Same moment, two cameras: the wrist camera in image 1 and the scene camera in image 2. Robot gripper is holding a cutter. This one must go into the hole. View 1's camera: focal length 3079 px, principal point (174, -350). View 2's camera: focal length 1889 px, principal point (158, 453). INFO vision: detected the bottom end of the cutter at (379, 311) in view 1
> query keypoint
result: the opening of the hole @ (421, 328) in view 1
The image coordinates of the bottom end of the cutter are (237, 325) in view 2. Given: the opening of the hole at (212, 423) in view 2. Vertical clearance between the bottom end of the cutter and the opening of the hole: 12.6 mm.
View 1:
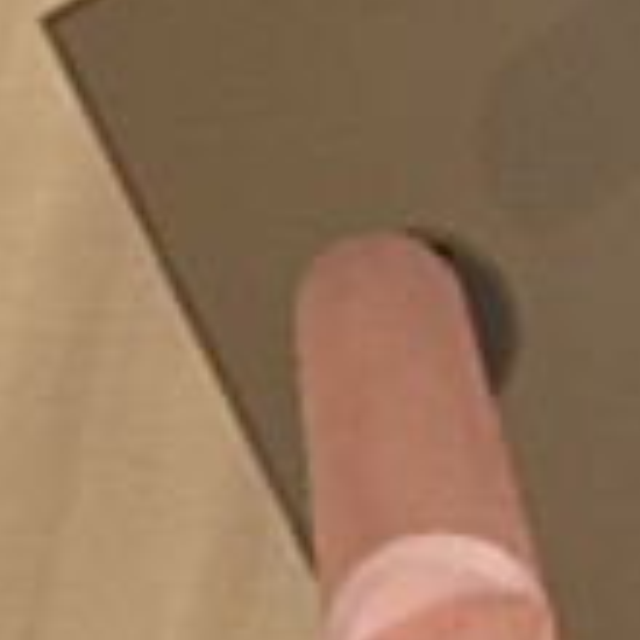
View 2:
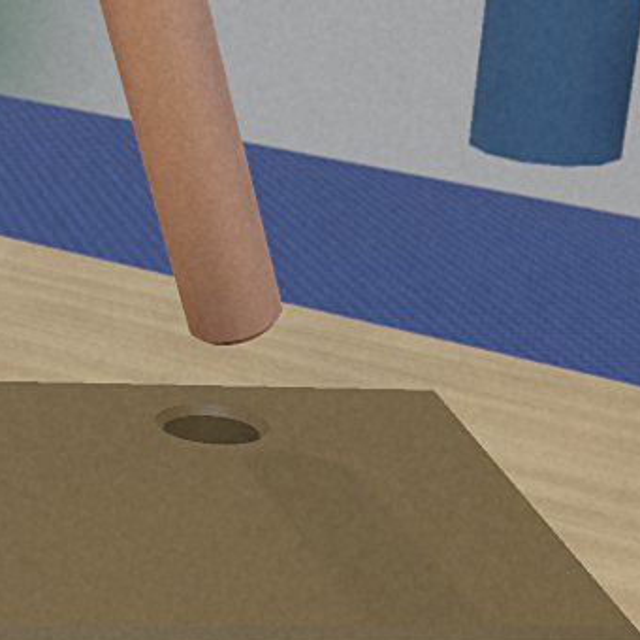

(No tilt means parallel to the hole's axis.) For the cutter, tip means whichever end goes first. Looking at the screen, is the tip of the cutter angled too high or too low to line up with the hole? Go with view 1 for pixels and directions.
Too high
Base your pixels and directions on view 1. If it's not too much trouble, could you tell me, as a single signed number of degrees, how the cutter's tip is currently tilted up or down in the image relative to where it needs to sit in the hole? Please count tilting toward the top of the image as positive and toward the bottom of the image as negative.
+13.5°
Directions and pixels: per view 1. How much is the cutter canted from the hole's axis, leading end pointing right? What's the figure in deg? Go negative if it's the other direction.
-15.9
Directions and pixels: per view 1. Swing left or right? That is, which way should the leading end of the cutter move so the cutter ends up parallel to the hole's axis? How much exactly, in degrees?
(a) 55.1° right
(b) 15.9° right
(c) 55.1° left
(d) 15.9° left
b
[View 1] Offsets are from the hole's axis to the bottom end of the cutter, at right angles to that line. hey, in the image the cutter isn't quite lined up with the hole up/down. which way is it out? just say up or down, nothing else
up
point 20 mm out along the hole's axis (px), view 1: (353, 349)
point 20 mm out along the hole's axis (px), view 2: (226, 262)
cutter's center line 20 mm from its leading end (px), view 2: (197, 171)
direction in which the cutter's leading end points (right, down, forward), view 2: [0.24, 0.83, 0.51]
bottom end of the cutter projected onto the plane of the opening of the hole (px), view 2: (228, 426)
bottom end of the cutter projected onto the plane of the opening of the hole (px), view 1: (420, 300)
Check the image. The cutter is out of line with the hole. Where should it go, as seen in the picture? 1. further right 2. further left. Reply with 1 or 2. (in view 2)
2
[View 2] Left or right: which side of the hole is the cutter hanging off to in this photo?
right
